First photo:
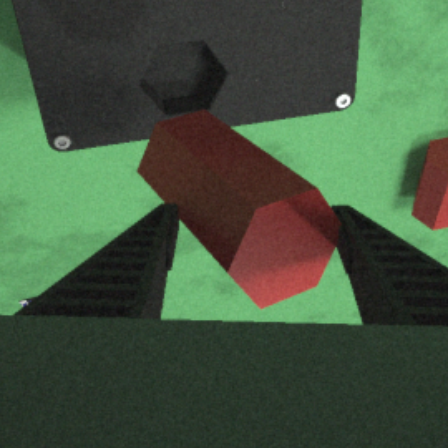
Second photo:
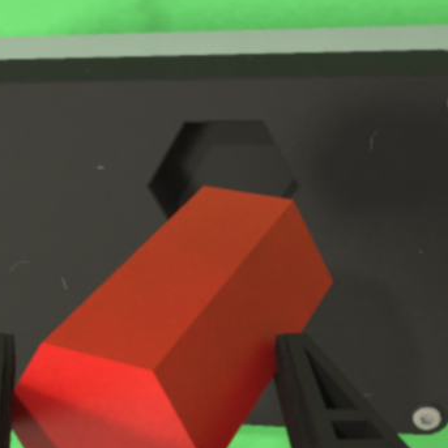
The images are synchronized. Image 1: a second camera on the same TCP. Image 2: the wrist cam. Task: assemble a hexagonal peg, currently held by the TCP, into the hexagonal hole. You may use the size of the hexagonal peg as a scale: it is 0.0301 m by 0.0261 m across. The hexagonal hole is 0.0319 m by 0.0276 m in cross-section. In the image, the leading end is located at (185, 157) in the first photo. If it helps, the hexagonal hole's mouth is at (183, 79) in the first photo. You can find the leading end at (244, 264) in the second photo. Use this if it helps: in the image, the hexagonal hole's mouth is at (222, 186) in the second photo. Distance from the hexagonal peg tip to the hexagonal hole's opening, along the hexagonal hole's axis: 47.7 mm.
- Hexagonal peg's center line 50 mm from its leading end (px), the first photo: (282, 244)
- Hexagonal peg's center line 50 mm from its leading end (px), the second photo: (108, 431)
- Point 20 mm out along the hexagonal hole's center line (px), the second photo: (217, 214)
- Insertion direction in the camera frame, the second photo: [0.20, -0.40, 0.89]
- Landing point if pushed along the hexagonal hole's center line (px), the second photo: (251, 187)
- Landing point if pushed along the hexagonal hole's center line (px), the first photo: (166, 82)
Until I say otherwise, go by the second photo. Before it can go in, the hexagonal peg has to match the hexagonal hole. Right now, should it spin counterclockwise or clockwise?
counterclockwise
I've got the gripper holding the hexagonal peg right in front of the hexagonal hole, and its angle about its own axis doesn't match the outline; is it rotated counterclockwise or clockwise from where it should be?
It's rotated 2° clockwise from where it should be.
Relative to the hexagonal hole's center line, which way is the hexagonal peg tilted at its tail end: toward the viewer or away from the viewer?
Away
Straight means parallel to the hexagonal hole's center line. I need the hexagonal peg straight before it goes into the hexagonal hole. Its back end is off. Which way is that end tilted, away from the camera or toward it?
Away from the camera.
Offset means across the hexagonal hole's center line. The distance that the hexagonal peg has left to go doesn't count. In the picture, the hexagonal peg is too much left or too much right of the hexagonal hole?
Too much right
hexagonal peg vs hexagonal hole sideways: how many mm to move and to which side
6.2 mm, left
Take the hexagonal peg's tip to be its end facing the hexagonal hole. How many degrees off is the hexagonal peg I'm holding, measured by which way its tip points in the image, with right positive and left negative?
17°
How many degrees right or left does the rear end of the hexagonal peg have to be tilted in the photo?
17° right.
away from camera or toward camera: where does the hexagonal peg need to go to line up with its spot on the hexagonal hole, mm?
away from camera, 0.7 mm
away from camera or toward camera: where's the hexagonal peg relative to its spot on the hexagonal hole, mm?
toward camera, 0.7 mm
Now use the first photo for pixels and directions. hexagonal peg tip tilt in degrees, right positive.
-19
